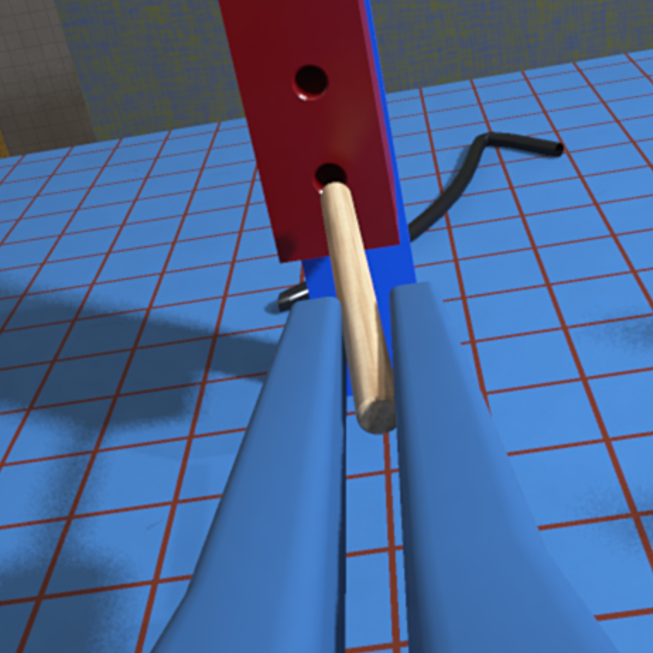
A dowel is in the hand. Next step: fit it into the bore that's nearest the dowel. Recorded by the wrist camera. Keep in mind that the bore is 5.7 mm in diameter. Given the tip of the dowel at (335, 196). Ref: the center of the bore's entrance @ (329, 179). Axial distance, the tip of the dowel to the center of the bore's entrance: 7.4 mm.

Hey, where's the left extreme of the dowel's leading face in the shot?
(320, 195)
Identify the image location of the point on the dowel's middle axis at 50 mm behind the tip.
(364, 338)
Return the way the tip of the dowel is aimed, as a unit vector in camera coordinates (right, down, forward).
[-0.10, -0.42, 0.90]
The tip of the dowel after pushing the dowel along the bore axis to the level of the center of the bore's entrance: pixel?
(336, 180)
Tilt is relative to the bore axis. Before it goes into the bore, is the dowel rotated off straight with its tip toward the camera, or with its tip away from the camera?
It's rotated with its tip away from the camera.
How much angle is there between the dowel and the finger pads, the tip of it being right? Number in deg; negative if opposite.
-5
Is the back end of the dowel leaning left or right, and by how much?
Right, 5°
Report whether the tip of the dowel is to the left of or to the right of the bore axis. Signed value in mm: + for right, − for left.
1
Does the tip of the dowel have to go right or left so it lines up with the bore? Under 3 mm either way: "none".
none
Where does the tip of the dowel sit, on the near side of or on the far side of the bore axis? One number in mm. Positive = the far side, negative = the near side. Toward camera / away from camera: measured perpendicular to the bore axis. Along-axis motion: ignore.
0
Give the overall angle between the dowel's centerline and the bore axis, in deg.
5 deg
